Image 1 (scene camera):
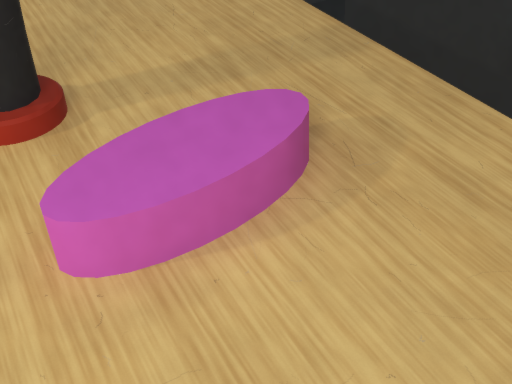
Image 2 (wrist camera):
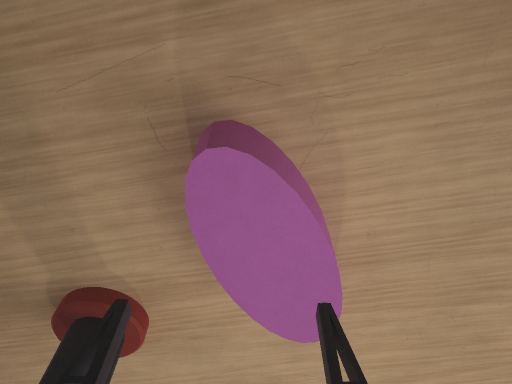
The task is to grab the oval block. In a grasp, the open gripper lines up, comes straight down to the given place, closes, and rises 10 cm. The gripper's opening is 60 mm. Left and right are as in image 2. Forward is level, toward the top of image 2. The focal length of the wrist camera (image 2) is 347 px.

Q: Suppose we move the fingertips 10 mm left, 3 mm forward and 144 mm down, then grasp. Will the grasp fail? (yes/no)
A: yes
